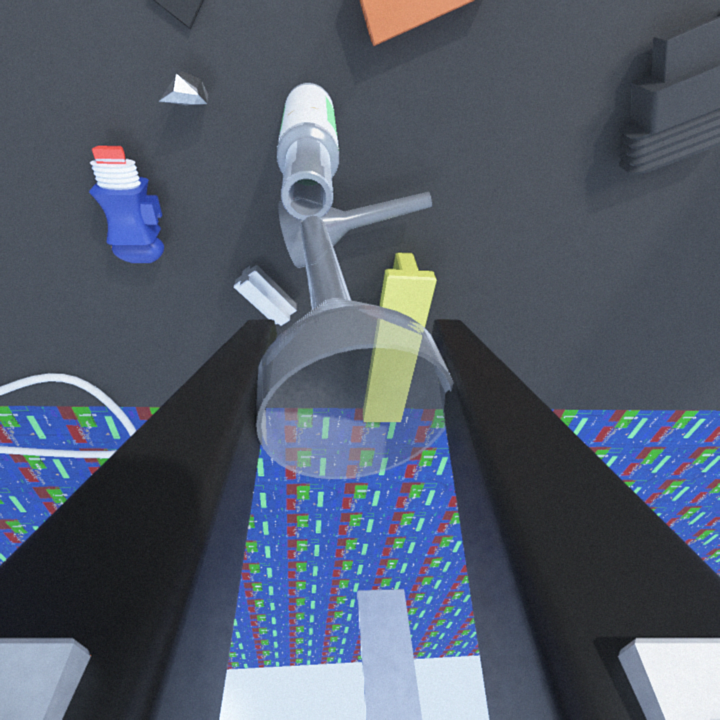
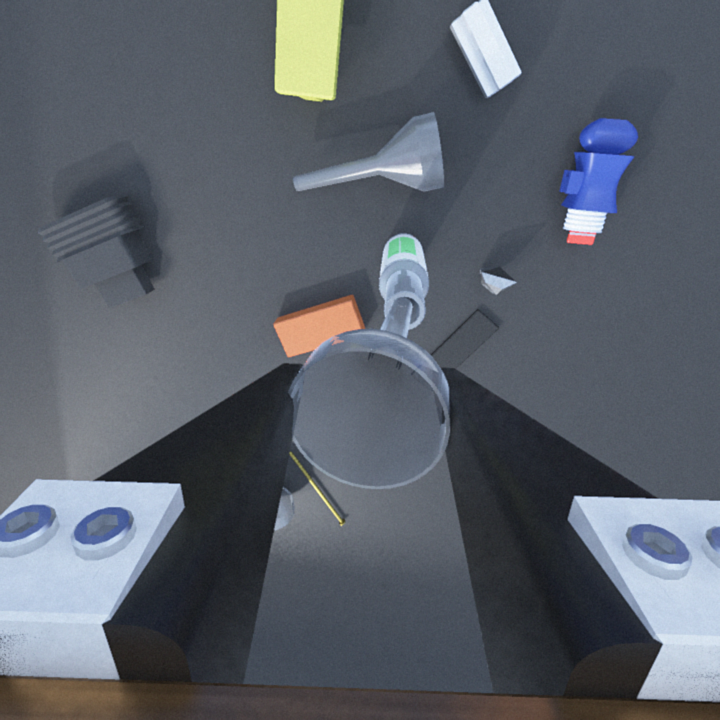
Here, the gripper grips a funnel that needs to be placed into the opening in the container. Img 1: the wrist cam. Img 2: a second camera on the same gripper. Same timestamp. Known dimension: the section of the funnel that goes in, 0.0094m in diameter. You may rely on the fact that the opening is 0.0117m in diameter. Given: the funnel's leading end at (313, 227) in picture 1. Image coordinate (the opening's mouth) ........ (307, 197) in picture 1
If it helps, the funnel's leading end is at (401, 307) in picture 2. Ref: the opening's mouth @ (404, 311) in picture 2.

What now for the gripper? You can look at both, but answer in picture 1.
Tilt the funnel's tail end 6° to the left, pivoting on its tip. Move the funnel 2 mm to the left and 5 mm toward the viewer. Then slide it straight in.
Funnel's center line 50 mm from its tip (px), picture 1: (337, 331)
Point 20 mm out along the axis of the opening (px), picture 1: (306, 227)
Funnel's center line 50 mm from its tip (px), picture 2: (382, 369)
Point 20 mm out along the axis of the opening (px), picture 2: (405, 330)
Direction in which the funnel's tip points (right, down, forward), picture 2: [0.20, -0.41, 0.89]
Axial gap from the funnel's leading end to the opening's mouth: 10 mm
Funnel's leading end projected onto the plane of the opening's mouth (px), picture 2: (401, 298)
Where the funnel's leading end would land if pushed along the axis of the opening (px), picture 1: (313, 213)
